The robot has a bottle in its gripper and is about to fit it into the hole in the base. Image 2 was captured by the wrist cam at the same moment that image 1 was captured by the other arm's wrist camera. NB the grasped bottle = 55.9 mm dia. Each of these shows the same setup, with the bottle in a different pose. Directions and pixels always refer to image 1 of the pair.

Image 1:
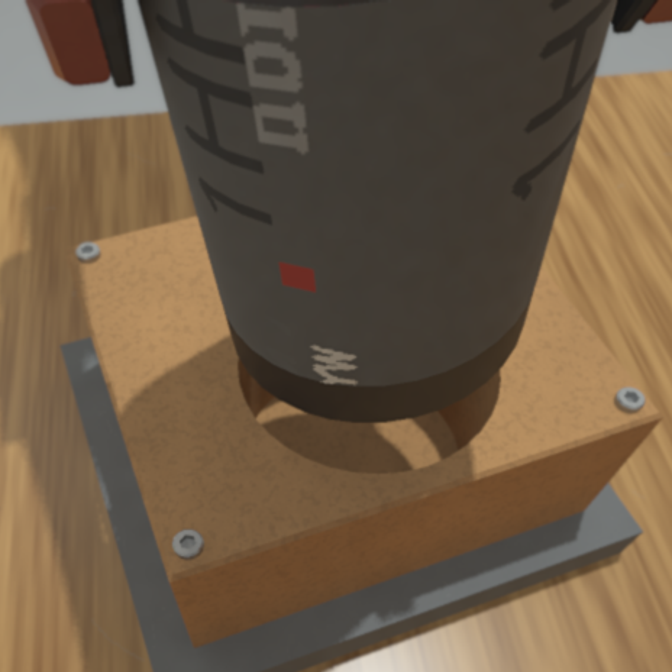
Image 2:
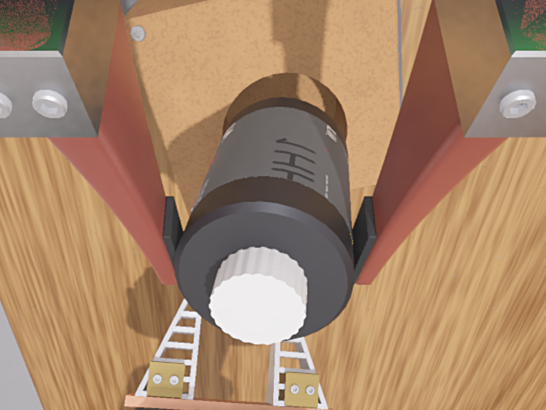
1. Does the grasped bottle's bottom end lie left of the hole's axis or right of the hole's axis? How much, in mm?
0.9 mm left

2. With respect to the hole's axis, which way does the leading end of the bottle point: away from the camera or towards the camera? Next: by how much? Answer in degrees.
3 degrees away

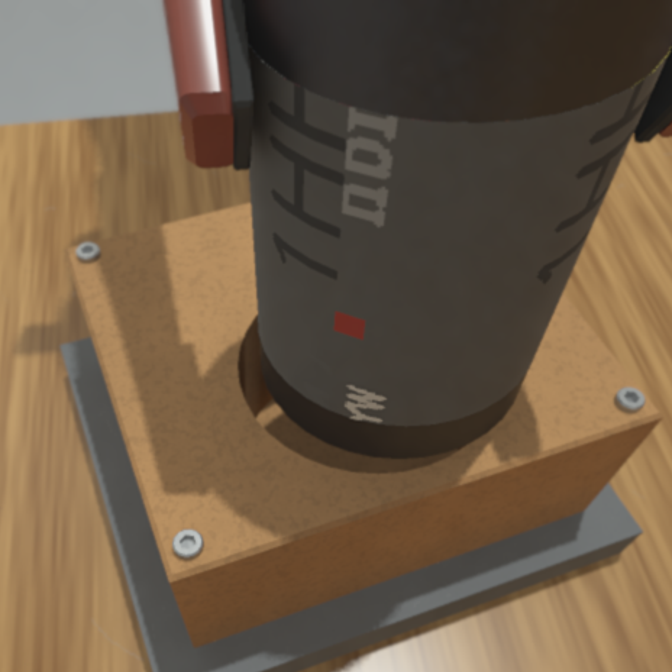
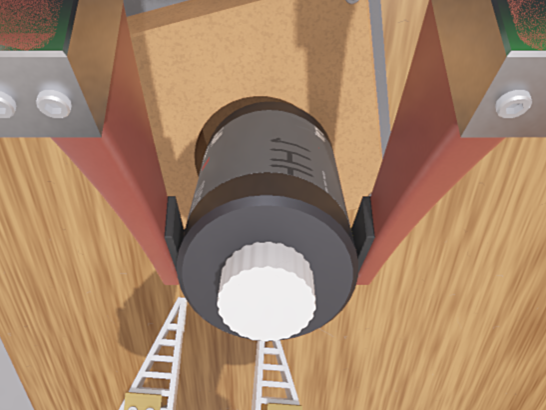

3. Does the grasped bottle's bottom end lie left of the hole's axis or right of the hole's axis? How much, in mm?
4.2 mm right

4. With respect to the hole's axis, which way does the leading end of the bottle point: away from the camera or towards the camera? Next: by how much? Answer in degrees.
2 degrees towards

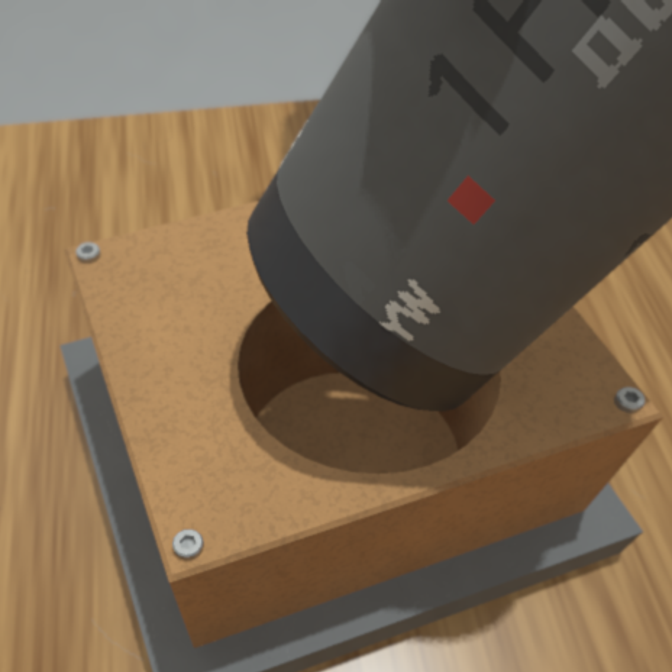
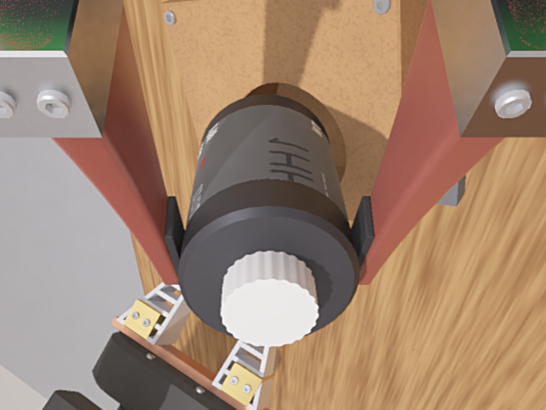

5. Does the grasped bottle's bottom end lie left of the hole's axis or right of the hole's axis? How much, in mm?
3.3 mm left

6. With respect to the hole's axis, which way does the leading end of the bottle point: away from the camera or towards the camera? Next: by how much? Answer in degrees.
17 degrees towards

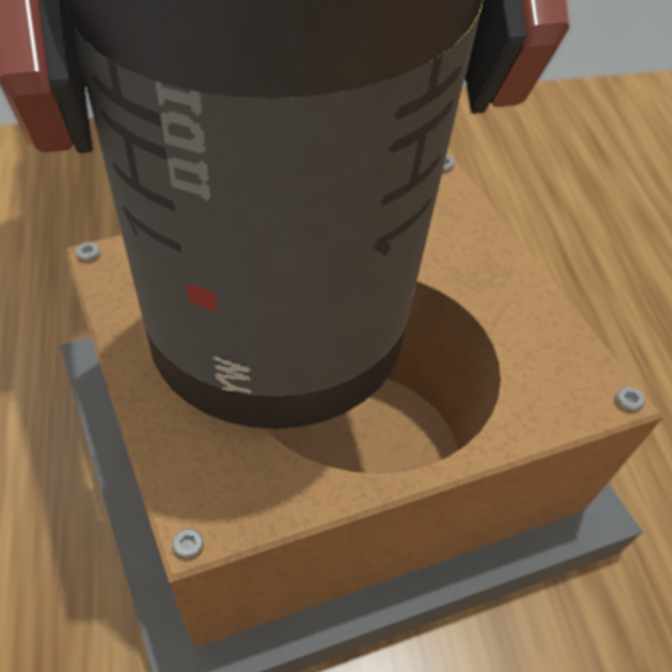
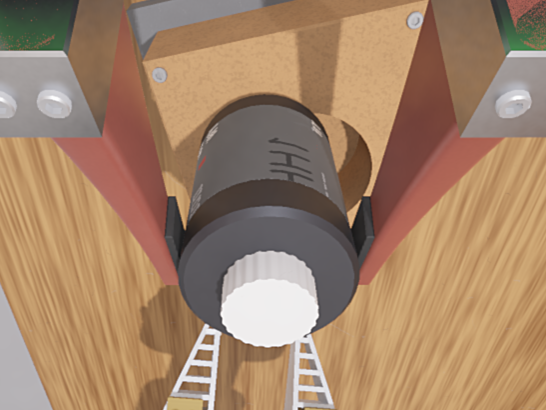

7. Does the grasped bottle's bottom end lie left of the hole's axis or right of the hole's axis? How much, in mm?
21.0 mm left

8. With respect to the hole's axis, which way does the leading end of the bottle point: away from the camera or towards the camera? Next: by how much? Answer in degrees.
0 degrees

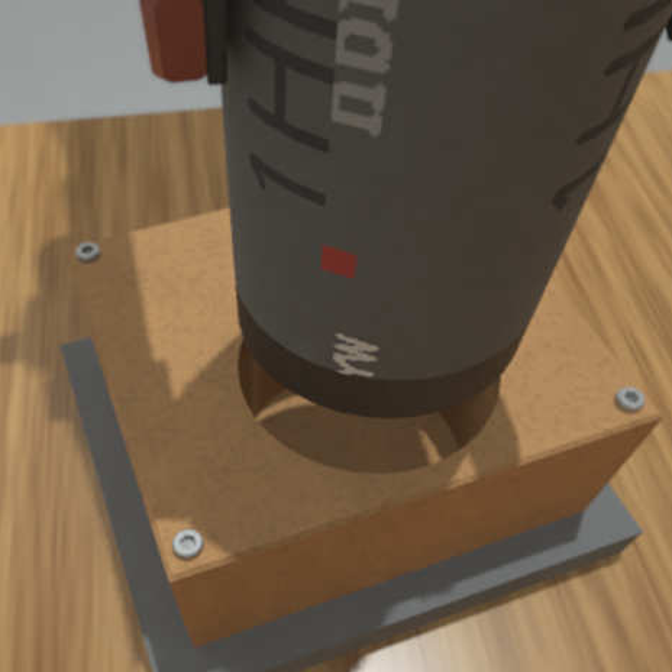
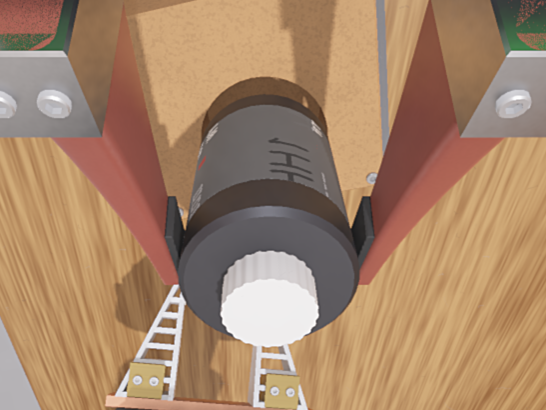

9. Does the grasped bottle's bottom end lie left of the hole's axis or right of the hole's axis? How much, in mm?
0.0 mm

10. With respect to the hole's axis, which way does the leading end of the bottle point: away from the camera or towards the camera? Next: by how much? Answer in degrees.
0 degrees

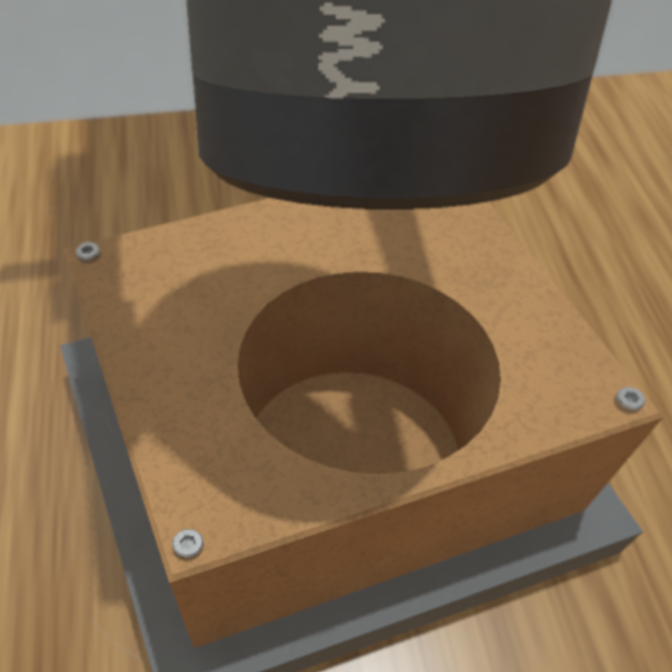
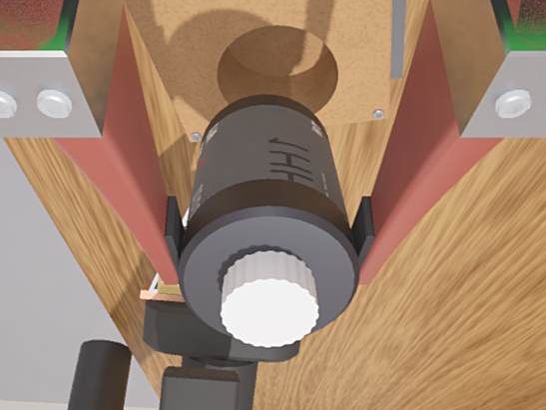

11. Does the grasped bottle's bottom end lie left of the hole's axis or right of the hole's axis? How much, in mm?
3.9 mm left

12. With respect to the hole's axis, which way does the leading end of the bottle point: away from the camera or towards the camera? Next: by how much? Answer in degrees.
20 degrees towards
